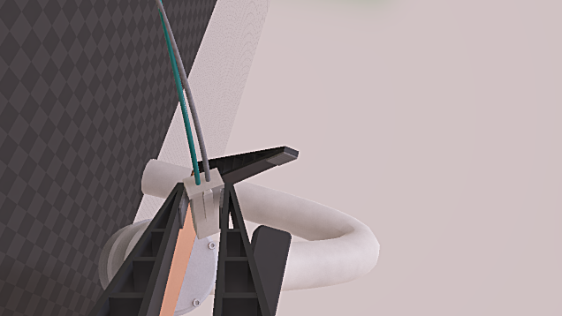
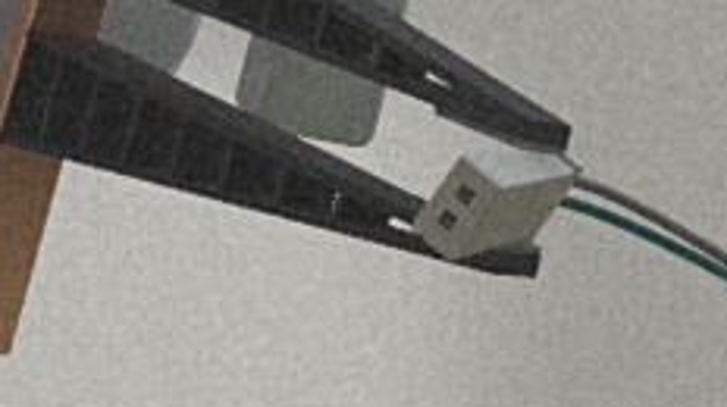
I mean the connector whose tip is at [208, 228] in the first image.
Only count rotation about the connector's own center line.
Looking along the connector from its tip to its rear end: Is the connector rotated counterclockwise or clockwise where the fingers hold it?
clockwise
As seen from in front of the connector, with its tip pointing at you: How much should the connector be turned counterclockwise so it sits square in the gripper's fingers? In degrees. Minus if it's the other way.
22
